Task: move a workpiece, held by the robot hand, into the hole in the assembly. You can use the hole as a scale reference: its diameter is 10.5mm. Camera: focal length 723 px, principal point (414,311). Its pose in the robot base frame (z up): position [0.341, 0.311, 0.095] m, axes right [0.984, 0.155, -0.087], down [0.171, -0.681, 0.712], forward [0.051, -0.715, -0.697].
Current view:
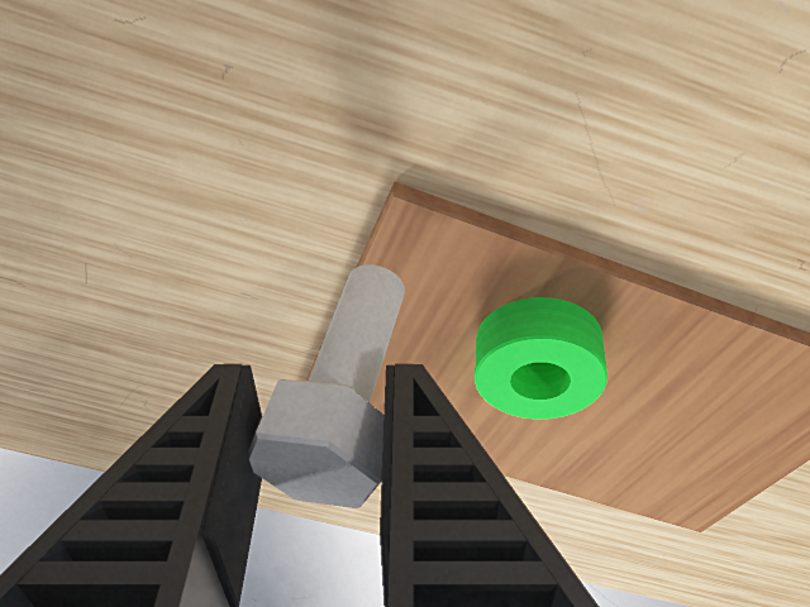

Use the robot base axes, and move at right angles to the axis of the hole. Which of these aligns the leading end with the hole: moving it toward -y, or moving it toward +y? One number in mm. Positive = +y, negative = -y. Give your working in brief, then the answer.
Move to the right ≈ 27.7 mm, along [0.99, 0.17, 0.00]
Move further from the camera ≈ 22.1 mm, along [0.17, -0.99, 0.00]
y: 27.7 × 0.17 + 22.1 × -0.99 = -17.2 mm
Answer: -17.2
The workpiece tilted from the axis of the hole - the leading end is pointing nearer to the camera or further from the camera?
nearer
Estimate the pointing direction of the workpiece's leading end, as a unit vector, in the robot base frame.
[0.12, 0.09, -0.99]
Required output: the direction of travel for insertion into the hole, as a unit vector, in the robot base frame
[0.00, 0.00, -1.00]
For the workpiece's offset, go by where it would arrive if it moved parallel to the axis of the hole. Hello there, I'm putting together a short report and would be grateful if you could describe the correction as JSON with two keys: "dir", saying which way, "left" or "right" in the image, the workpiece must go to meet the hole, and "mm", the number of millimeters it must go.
{"dir": "right", "mm": 27.7}
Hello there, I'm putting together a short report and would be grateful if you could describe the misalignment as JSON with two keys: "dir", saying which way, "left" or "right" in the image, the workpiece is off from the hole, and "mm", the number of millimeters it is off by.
{"dir": "left", "mm": 27.7}
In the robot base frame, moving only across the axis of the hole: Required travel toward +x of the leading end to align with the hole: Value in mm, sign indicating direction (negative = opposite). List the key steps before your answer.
Move to the right ≈ 27.7 mm, along [0.99, 0.17, 0.00]
Move further from the camera ≈ 22.1 mm, along [0.17, -0.99, 0.00]
x: 27.7 × 0.99 + 22.1 × 0.17 = 31.2 mm
Answer: 31.2
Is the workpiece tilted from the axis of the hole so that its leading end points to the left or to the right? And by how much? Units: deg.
right, 8 deg
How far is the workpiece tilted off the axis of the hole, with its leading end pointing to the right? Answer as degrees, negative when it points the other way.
8
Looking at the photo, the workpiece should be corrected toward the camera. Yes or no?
No
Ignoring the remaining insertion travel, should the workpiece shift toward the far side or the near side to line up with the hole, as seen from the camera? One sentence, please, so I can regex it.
It should shift toward the far side.
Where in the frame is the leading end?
(376,285)
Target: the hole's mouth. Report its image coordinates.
(540,381)
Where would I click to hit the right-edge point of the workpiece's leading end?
(404,289)
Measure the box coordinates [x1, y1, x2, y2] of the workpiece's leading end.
[348, 264, 404, 304]
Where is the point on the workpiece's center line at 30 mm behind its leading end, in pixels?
(317,452)
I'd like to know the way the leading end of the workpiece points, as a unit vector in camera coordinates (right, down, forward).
[0.22, -0.74, 0.63]
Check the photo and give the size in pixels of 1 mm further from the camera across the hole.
3.7
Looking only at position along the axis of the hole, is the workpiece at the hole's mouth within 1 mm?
yes
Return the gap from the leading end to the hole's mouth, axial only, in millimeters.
0.8 mm
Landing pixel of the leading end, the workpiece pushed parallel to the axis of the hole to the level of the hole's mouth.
(377,281)
